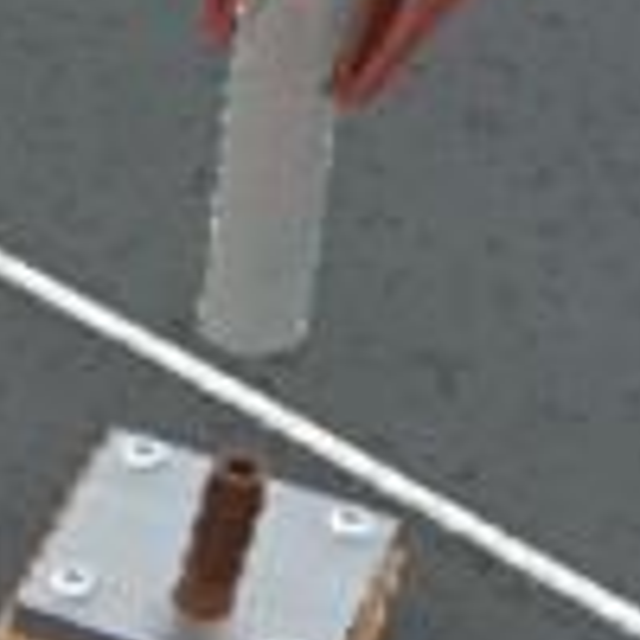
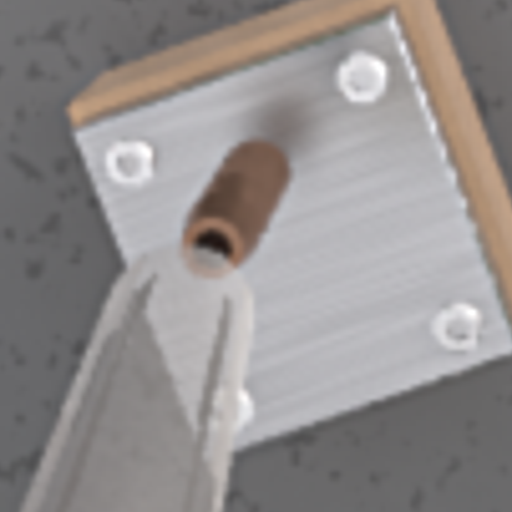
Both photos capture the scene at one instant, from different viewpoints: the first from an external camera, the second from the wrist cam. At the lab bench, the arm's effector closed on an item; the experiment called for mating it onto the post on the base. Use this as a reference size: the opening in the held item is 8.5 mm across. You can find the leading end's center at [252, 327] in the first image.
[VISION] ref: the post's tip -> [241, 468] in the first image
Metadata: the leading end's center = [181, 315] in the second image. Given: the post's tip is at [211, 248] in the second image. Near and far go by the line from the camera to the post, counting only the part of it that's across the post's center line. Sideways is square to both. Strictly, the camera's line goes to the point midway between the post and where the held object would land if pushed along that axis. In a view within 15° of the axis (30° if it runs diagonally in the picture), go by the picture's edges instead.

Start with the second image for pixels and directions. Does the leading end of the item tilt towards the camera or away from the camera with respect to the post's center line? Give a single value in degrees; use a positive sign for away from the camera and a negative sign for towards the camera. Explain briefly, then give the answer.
If it were straight, the item would be seen about 28° from end-on
It's seen about 23° from end-on
Its rear end leans 28 - 23 = 5° towards the camera, so its leading end points away from the camera
Answer: 5
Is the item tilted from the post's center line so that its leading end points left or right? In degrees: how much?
Left, 6 degrees
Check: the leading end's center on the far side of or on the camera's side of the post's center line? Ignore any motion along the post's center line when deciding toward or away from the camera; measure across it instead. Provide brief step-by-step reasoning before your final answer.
The second image: leading end at [181, 315], post at [211, 248]
The first image: leading end at [252, 327], post at [241, 468]
Let g be the gap along the axis, d the offset away from the second image's camera, and s the offset to the right in the second image
s ≈ 0.6 mm
In the second image it looks 5.8 mm out along the axis: 0.43 g + 0.9 d = 5.8
In the first image it looks 16.5 mm out along the axis: 0.81 g + 0.32 d + 0.49 s = 16.5
Solving: g = 21.5 mm, d = -3.8 mm
Answer: Camera's side
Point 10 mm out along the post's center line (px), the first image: [260, 403]
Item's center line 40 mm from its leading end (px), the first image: [291, 29]
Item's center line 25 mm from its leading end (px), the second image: [138, 463]
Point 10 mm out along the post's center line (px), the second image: [187, 291]
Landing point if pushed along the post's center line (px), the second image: [235, 220]
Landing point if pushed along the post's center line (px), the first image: [212, 467]
